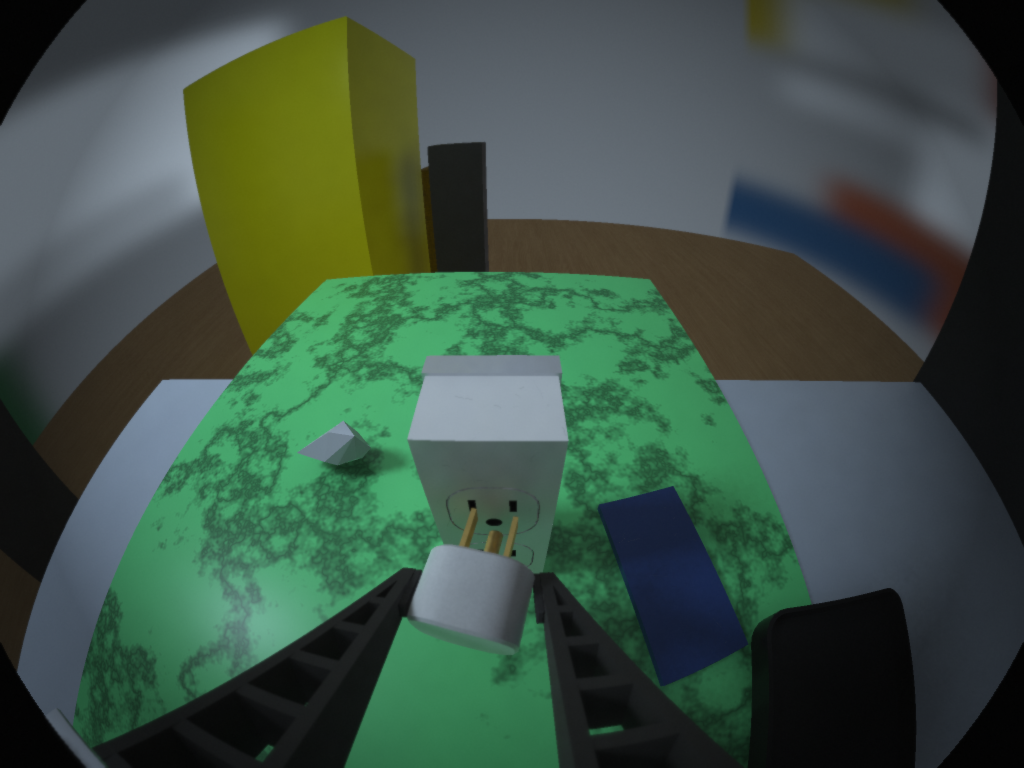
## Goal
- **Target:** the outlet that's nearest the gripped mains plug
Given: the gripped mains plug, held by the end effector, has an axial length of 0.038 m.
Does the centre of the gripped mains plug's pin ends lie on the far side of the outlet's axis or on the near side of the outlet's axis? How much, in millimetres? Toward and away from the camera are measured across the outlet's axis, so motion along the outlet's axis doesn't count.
0 mm

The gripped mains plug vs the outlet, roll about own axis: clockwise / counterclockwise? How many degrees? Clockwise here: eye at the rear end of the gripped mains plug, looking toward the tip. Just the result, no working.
0°

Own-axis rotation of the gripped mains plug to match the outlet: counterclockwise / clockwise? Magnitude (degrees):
0°

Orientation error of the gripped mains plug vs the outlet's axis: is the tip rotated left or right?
right

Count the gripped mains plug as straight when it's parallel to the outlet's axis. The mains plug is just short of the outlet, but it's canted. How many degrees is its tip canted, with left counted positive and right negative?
-12°

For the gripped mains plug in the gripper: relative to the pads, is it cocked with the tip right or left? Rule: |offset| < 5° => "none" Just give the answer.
right

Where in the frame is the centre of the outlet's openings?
(493, 514)

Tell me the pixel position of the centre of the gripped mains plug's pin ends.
(496, 524)

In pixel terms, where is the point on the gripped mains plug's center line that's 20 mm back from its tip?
(479, 582)

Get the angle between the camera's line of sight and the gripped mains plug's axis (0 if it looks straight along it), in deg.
63°

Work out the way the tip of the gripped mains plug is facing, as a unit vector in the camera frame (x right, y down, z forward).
[0.21, -0.62, 0.76]

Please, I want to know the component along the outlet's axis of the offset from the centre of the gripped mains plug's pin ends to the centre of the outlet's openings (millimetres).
4 mm

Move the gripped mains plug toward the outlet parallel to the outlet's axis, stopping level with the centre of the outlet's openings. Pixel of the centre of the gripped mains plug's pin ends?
(496, 513)

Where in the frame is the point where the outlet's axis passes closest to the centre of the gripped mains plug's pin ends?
(492, 525)

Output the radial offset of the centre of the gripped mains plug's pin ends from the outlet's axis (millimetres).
1 mm
